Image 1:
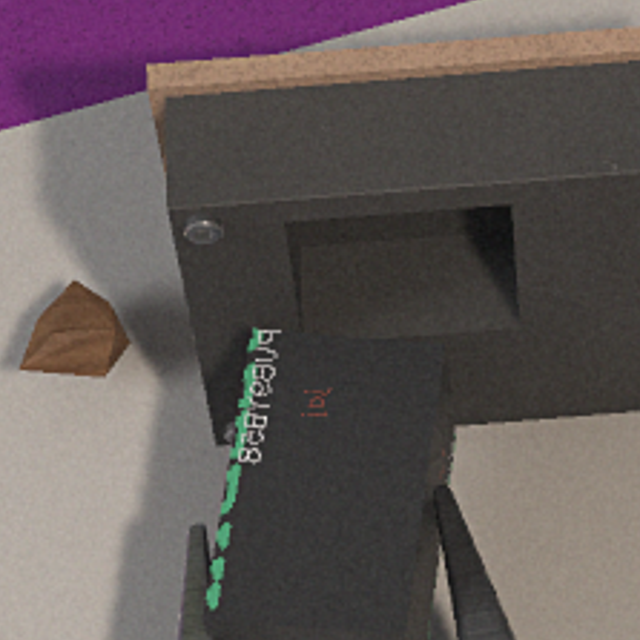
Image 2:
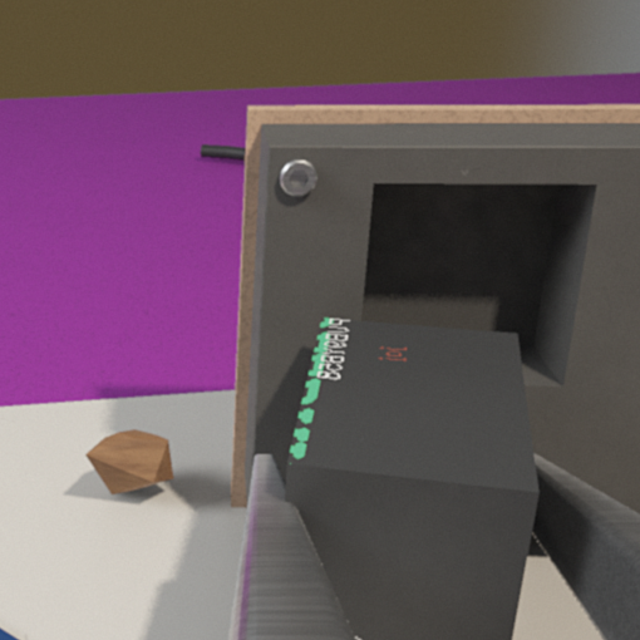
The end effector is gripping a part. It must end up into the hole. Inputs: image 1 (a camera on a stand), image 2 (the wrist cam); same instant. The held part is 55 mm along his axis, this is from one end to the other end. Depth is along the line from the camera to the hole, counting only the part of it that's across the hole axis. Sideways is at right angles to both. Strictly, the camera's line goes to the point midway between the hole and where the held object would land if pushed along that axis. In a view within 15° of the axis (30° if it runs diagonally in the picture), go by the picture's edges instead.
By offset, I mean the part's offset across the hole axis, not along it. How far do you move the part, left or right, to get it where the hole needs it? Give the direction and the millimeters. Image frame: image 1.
9.6 mm right

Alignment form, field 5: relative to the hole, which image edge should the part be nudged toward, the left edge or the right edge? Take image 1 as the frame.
Right edge

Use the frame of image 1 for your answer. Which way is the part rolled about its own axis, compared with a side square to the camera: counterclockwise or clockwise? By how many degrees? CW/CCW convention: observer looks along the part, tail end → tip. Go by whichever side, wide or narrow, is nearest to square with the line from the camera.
Counterclockwise, 9°

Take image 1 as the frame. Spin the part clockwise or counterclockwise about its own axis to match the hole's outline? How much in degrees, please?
0°

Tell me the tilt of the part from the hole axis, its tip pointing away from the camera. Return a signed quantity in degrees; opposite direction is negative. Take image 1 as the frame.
-4

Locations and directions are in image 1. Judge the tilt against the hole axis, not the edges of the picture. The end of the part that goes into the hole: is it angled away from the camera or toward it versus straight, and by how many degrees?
Toward the camera, 4°

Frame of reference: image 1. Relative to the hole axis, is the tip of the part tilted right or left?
Right

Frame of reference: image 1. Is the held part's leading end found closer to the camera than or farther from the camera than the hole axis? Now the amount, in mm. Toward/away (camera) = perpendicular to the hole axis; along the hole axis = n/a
Farther, 21.9 mm

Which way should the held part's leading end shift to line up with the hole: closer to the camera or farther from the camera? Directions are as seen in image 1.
Closer
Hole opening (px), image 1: (405, 276)
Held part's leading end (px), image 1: (356, 382)
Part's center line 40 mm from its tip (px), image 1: (324, 588)
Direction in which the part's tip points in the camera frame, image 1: [0.09, -0.86, 0.50]
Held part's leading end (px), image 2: (407, 408)
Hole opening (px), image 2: (470, 287)
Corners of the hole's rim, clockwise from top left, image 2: (373, 183), (597, 184), (563, 386), (355, 381)
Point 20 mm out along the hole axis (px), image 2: (497, 323)
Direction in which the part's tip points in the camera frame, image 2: [0.28, -0.44, 0.85]
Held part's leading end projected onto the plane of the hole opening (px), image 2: (401, 393)
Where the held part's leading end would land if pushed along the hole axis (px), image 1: (354, 348)

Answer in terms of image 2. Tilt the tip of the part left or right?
Left

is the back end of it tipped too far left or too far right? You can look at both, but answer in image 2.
left
